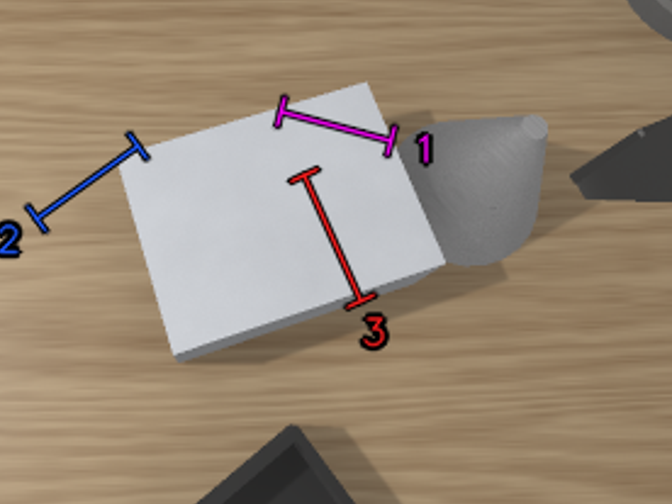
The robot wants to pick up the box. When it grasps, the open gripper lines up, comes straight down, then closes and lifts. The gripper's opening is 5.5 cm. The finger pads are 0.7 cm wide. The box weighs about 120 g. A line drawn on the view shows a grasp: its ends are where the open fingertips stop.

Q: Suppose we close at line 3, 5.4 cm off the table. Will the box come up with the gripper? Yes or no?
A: No
